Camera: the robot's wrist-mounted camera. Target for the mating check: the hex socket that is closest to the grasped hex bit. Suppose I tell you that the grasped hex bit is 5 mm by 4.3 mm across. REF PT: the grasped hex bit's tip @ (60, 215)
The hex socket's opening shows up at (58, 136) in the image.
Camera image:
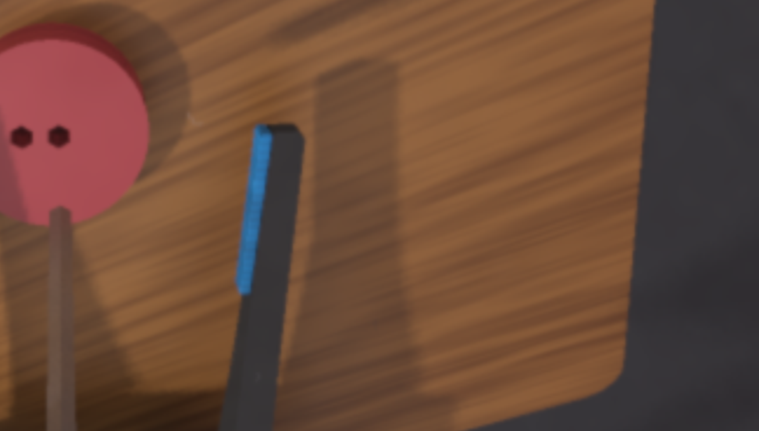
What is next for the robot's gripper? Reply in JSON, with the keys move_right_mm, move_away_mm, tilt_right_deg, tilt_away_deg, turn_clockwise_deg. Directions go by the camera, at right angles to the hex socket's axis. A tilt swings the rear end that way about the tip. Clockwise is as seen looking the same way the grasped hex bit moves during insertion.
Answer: {"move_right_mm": -0.1, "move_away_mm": 0.1, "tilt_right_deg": 0, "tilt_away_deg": 0, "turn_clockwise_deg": 0}
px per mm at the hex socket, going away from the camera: 4.4
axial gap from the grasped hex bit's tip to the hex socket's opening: 29 mm
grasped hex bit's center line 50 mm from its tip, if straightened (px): (63, 402)
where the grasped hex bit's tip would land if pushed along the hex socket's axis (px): (59, 136)
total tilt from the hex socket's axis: 0.4°
